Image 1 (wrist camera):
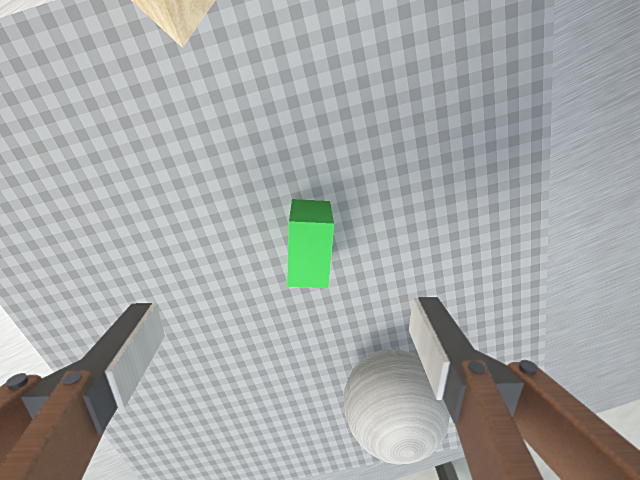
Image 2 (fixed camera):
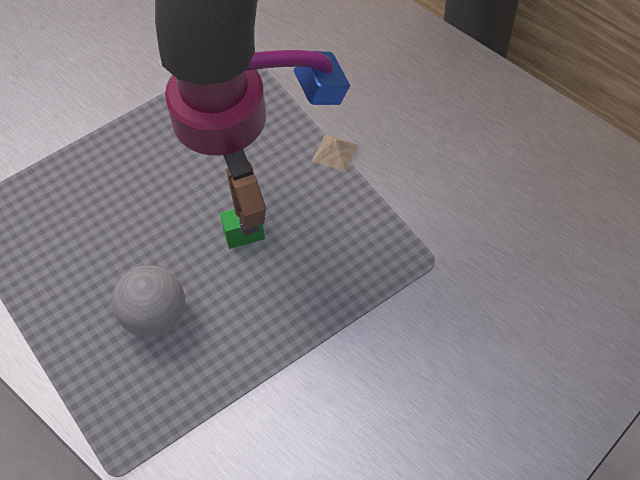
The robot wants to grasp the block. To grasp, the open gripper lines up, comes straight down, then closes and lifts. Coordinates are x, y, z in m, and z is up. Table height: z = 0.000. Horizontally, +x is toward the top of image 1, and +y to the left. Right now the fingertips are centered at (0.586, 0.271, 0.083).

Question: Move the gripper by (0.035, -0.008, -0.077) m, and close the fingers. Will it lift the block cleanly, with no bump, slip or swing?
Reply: No.

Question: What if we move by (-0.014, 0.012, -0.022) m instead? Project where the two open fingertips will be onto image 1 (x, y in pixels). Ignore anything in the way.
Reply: (160, 315) and (370, 310)

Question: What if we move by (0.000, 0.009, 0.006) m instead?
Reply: (131, 330) and (392, 324)
